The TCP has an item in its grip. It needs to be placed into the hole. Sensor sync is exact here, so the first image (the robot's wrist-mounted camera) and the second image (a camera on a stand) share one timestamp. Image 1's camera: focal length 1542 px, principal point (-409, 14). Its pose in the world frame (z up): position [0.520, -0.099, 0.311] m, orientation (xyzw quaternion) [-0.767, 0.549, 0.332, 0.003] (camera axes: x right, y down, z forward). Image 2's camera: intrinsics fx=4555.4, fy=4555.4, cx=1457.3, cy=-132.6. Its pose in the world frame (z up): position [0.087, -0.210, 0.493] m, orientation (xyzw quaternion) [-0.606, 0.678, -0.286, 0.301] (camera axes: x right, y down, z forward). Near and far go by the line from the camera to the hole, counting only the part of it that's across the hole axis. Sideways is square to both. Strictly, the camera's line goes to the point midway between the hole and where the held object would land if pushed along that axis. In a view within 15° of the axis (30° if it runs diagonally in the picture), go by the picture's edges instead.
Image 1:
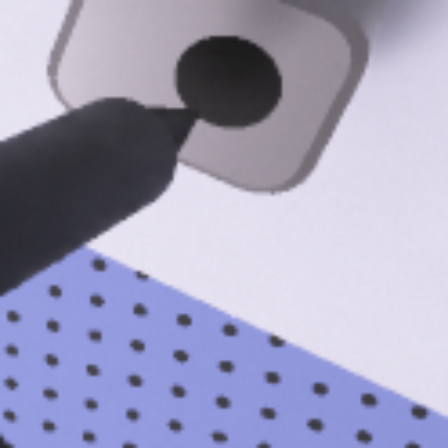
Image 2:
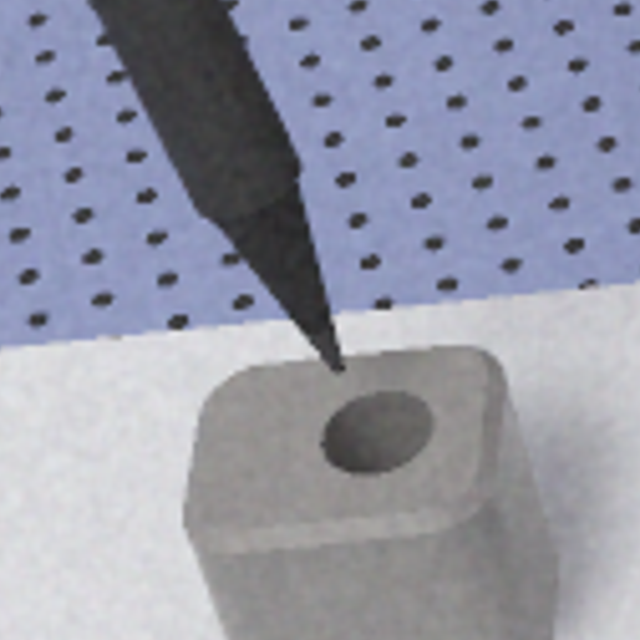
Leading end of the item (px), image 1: (193, 114)
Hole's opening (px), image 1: (227, 82)
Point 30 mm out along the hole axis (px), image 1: (173, 193)
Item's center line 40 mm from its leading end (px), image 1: (63, 182)
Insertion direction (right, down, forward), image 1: [0.51, -0.36, 0.78]
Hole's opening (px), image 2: (377, 432)
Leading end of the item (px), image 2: (339, 371)
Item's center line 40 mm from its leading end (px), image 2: (191, 69)
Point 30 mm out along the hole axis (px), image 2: (315, 239)
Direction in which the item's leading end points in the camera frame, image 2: [0.26, 0.83, 0.49]
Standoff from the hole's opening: 11 mm
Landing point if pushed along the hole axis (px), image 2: (361, 437)
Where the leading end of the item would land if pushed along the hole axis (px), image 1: (211, 79)

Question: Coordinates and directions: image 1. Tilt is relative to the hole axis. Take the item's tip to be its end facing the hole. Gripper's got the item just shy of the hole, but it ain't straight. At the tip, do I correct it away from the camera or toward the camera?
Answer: Toward

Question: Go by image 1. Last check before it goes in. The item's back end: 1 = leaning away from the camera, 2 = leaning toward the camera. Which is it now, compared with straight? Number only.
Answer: 2

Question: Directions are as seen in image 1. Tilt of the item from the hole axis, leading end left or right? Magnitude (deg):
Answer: Right, 11 degrees

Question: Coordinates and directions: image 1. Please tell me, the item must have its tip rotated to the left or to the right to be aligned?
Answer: To the left.

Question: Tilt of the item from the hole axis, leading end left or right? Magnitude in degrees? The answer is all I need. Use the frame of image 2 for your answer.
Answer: Right, 7 degrees
